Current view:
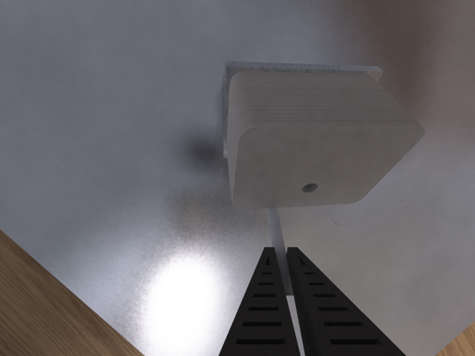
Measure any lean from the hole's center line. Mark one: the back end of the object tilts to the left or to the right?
left
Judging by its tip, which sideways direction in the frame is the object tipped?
Right
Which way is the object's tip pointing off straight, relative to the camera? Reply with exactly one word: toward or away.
toward
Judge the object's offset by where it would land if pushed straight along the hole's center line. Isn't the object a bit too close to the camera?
No
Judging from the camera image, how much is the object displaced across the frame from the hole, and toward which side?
18.6 mm toward the left
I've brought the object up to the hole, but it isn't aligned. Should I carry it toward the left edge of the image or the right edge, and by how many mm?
The right edge, 18.6 mm
